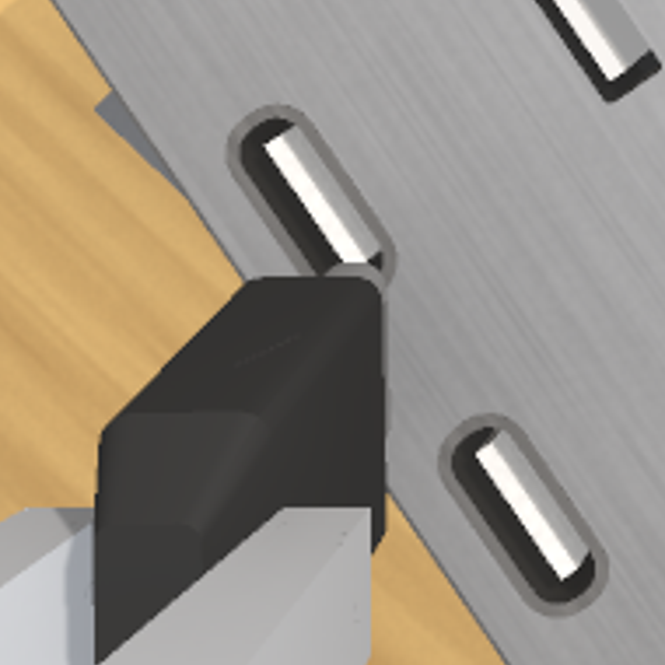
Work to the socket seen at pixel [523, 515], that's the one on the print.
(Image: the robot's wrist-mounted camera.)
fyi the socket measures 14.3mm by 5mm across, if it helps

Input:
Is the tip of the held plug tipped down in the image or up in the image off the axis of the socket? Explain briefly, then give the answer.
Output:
Tip at (356, 356)
30 mm back along its center line: (205, 552)
If it were straight, that would be at (179, 519)
The difference has a component of 33.3 px down in the image
At about 17.09 px/mm, that's 33.3 / 17.09 = 1.9 mm
Its rear end leans asin(1.9 / 30) = 4° that way, so its tip points up in the image
Final answer: up
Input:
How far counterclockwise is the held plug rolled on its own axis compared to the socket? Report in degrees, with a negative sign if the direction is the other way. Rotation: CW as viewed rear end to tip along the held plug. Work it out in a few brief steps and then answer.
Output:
Across its tip, its midline runs from (322, 357) to (389, 355)
Matched to the socket, that would run from (328, 375) to (383, 337)
So it's rolled about 34° clockwise
Final answer: -34
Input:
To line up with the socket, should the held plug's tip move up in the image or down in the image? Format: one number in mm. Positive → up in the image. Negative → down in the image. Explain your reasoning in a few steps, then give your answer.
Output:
Tip at (356, 356), socket at (523, 515)
Gap along the axis ≈ 2.8 mm
Pushed straight in, it lands at (369, 344)
Its miss has a component of 171.3 px up in the image
Scale that way ≈ 13.73 px/mm
Offset = 171.3 / 13.73 = 12.5 mm
Final answer: -12.5
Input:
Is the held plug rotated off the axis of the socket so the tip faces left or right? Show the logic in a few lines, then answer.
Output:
Tip at (356, 356)
30 mm back along its center line: (205, 552)
If it were straight, that would be at (179, 519)
The difference has a component of 25.1 px right
At about 17.09 px/mm, that's 25.1 / 17.09 = 1.5 mm
Its rear end leans asin(1.5 / 30) = 3° that way, so its tip points left
Final answer: left
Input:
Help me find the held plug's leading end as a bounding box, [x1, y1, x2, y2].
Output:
[320, 260, 390, 451]
